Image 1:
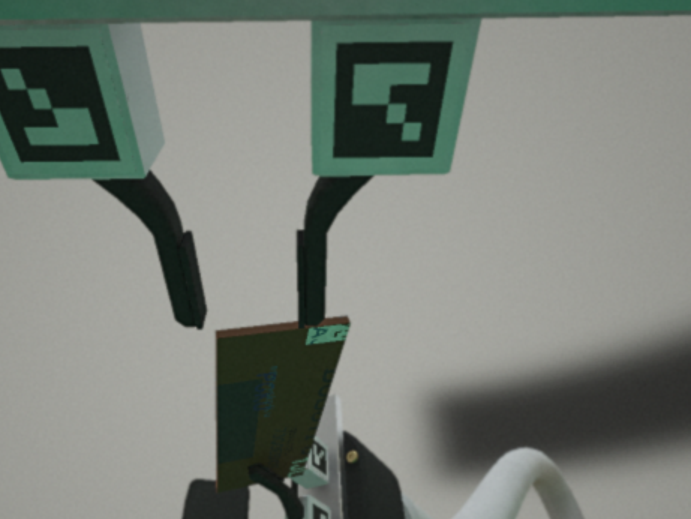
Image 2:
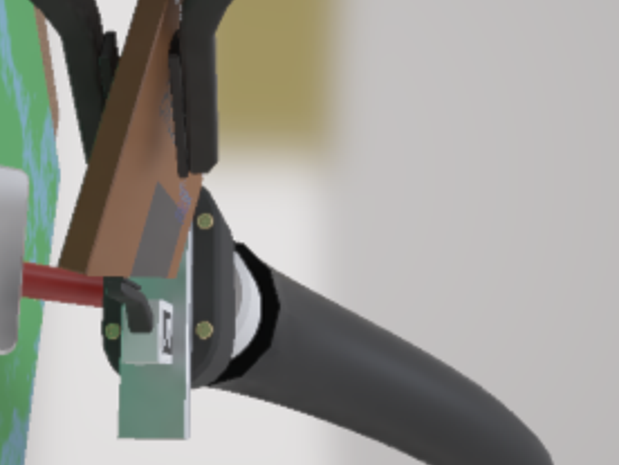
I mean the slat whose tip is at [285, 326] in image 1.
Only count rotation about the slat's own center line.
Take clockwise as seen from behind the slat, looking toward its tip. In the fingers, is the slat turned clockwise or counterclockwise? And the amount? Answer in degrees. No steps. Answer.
16 degrees clockwise

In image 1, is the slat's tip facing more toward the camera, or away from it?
Toward
